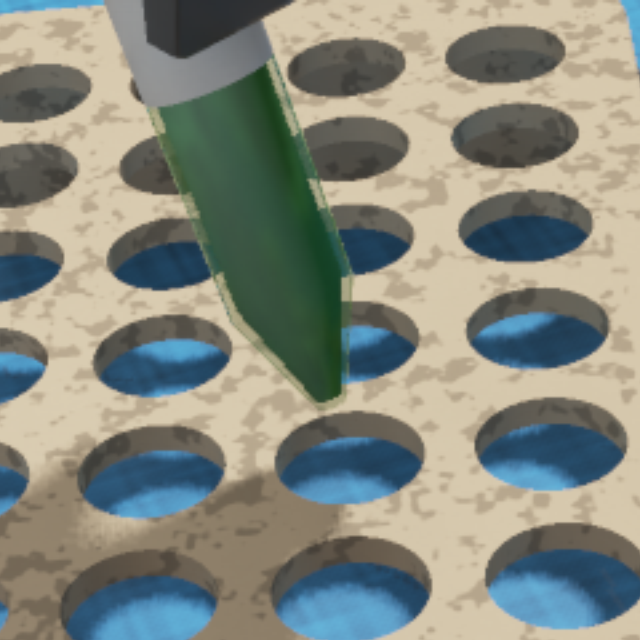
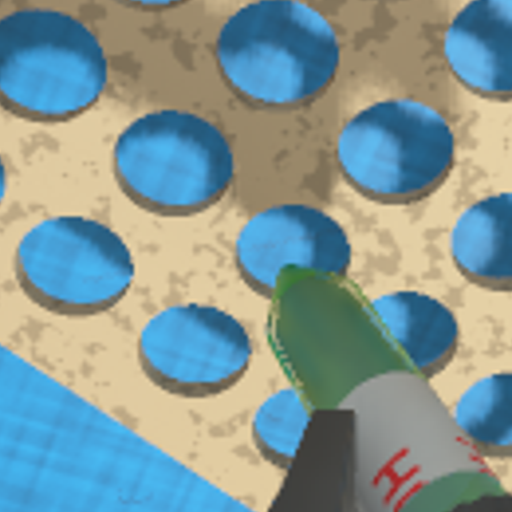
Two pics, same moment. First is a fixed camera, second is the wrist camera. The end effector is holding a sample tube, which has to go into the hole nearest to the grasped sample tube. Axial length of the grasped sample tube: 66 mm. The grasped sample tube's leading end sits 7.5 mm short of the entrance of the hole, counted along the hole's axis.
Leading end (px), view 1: (331, 403)
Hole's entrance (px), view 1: (349, 456)
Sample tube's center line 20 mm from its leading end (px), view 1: (257, 208)
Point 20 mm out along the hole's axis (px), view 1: (333, 282)
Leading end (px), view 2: (288, 274)
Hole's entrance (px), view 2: (292, 255)
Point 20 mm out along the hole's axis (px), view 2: (284, 347)
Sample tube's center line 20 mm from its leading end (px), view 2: (342, 360)
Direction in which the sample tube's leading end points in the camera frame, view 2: [-0.42, -0.31, 0.85]
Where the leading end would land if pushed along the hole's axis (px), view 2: (291, 243)
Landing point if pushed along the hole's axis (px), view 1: (337, 465)
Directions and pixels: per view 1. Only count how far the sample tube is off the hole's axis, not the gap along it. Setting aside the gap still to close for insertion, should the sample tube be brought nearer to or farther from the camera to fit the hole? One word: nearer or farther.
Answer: farther
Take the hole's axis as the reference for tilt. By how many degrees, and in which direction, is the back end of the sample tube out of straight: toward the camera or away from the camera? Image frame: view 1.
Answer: 15°, away from the camera
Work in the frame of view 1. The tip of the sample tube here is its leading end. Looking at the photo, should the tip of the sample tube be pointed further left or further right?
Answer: It should be pointed further left.
